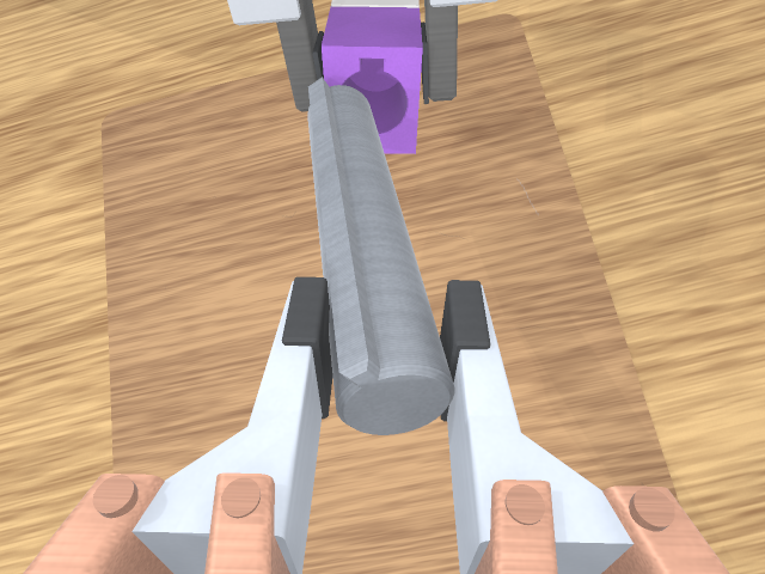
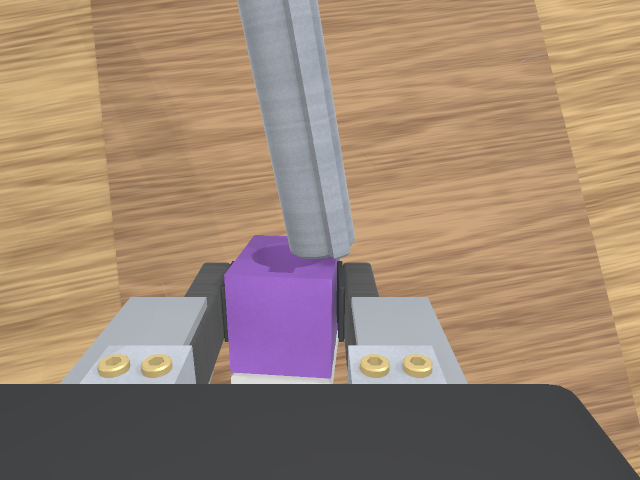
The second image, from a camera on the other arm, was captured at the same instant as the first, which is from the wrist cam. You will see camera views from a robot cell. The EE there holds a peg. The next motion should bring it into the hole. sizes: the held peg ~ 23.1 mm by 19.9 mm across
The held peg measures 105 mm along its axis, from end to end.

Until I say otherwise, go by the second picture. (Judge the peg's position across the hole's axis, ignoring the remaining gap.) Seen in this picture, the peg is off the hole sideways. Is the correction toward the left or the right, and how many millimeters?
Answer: Toward the left, 11 mm
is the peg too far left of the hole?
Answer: no
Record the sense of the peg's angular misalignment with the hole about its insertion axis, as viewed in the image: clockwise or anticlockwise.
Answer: anticlockwise
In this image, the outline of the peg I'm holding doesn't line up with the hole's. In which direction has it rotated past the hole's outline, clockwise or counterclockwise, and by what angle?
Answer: Counterclockwise, 30°.
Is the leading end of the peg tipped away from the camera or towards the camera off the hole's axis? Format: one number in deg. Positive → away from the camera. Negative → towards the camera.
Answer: 2
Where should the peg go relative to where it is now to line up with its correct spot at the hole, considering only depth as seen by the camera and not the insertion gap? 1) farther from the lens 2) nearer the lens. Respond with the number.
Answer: 2
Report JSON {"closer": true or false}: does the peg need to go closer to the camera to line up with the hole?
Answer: {"closer": true}
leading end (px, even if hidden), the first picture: (339, 115)
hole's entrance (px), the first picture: (372, 104)
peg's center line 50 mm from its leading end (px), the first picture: (358, 208)
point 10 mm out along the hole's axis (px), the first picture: (371, 121)
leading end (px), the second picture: (323, 246)
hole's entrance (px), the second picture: (288, 254)
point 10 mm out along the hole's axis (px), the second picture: (287, 222)
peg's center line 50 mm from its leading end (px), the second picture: (291, 74)
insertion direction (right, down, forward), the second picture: [0.00, 0.95, 0.31]
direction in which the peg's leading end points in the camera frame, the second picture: [0.17, 0.92, 0.35]
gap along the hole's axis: 2 mm
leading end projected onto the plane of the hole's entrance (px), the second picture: (323, 252)
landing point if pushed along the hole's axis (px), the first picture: (340, 111)
